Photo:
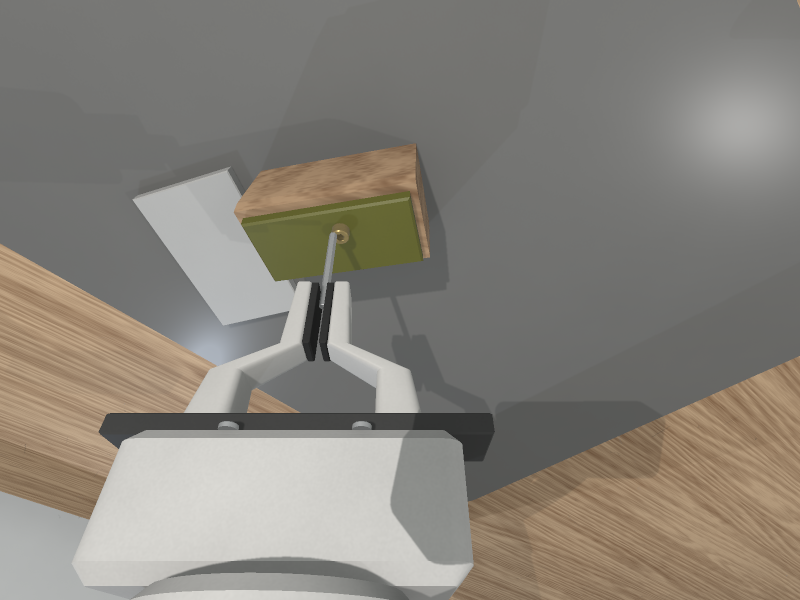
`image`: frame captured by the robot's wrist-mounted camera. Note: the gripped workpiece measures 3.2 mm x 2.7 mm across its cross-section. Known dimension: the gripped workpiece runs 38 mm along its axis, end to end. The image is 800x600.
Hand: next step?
Twist the gripped workpiece 11° anticlockwise, as seen from its tail end. Move the gripped workpiece 3 mm to the right and 3 mm away from the viewer. Then slide it straight in.
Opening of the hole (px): x=339, y=237
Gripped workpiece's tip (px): x=333, y=234
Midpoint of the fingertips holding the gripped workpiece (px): x=325, y=292
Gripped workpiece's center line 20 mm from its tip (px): x=328, y=270
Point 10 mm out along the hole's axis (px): x=337, y=254
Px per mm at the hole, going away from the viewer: 1.8
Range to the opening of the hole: 18.6 cm
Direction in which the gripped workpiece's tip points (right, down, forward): [0.00, -0.77, 0.64]
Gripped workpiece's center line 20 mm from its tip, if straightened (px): x=328, y=270
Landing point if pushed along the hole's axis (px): x=333, y=231
